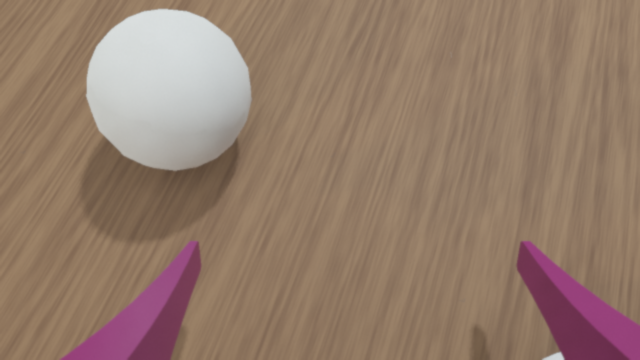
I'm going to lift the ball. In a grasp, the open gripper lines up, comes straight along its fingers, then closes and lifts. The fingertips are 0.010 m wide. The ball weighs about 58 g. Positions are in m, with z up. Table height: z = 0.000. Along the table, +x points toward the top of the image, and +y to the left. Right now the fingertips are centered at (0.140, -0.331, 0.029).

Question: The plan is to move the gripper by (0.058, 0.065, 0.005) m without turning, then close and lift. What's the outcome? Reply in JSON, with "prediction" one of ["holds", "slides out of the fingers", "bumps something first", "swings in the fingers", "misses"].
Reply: {"prediction": "holds"}
